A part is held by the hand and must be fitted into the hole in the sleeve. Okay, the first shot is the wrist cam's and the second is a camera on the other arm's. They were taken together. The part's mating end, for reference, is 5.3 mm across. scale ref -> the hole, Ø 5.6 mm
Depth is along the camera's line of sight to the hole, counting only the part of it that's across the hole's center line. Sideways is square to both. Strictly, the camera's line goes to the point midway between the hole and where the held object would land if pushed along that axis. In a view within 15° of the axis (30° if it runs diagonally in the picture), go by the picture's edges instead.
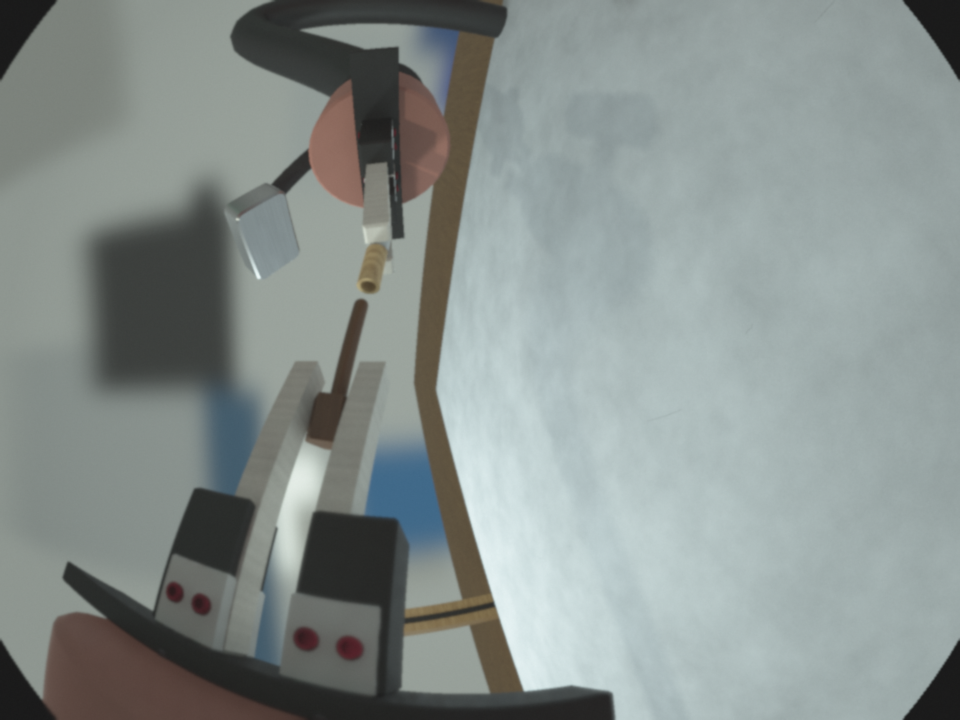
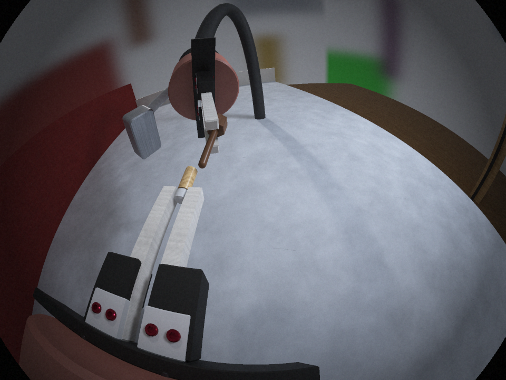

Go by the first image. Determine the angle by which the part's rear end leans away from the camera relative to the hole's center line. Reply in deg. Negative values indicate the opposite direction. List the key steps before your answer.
If it were straight, the part would be seen about 53° from end-on
It's seen about 55° from end-on
Its rear end leans 55 - 53 = 2° further from the camera, so its leading end points nearer to the camera
Answer: +2

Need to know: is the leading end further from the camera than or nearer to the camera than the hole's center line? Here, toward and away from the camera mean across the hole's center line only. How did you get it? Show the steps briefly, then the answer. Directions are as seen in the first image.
The first image: leading end at [362, 300], hole at [368, 286]
The second image: leading end at [201, 167], hole at [191, 170]
Let g be the gap along the axis, d the offset away from the first image's camera, and s the offset to the right in the first image
s ≈ -0.8 mm
In the first image it looks 5.0 mm out along the axis: 0.78 g + 0.63 d = 5.0
In the second image it looks 4.9 mm across the axis (right is positive): 0.7 d + 0.71 s = 4.9
Solving: g = 0.1 mm, d = 7.8 mm
Answer: further

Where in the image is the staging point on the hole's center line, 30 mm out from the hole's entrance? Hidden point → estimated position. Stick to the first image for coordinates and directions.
[351, 366]

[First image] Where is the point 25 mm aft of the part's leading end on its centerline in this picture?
[345, 363]

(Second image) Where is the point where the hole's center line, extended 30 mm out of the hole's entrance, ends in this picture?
[203, 141]

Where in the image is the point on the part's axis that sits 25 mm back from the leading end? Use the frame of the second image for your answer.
[210, 141]

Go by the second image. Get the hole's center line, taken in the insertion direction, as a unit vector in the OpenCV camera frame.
[-0.08, 0.79, -0.61]

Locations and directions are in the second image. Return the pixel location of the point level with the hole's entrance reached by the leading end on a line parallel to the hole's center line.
[201, 167]

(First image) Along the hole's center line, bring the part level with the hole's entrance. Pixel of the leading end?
[362, 299]
